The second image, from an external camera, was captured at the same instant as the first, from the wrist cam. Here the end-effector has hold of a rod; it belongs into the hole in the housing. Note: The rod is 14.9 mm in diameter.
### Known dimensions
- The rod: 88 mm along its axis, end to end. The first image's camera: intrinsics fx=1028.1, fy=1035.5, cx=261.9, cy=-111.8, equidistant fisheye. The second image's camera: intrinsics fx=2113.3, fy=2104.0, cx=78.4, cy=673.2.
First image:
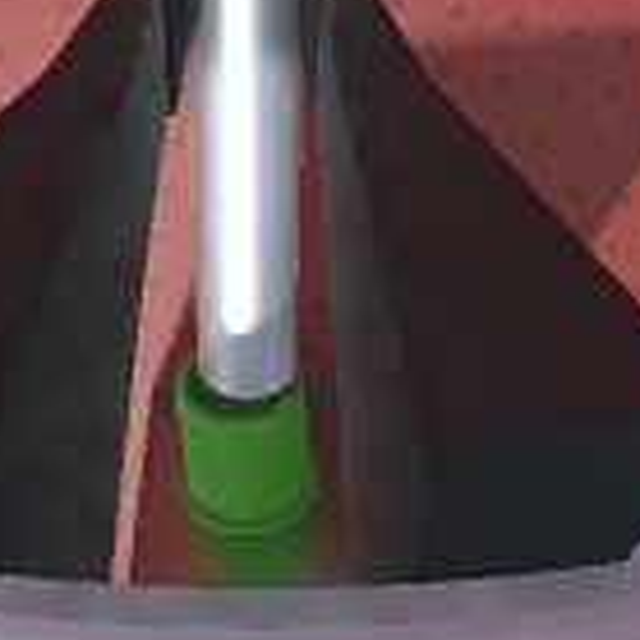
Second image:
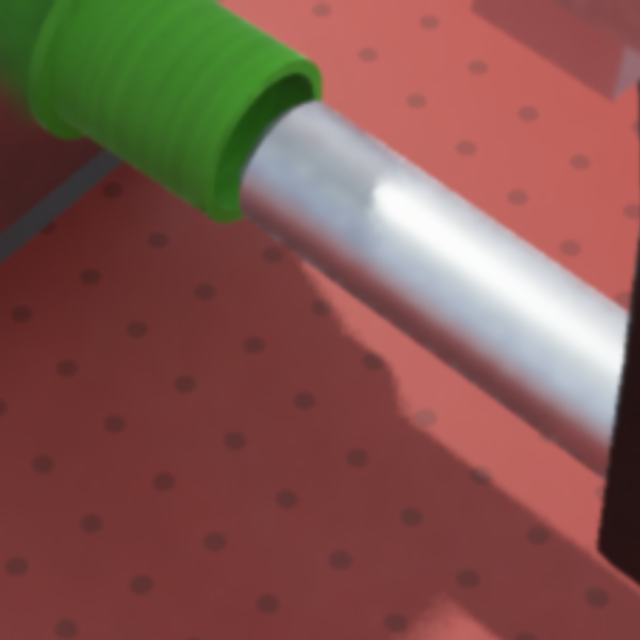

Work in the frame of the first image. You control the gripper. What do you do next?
Tilt the rod's back end 3 deg to the left, pivoting on its tip. Move the rod 1.4 mm to the left and 1.4 mm further from the camera. Then slide it straight in.
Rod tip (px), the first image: (247, 372)
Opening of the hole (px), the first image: (239, 380)
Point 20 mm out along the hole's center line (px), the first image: (231, 283)
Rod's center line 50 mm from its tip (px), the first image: (244, 90)
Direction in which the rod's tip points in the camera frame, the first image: [0.00, 0.96, 0.28]
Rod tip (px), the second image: (275, 154)
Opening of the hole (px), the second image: (264, 143)
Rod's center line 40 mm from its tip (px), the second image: (558, 356)
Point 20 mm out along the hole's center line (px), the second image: (405, 233)
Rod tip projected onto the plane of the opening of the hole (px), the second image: (256, 142)
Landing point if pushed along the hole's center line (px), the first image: (248, 385)
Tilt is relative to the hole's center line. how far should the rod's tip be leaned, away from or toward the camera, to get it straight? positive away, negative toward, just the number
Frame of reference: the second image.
-2°
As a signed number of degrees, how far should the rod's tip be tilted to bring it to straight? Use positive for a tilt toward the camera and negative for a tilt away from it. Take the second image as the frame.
+2°
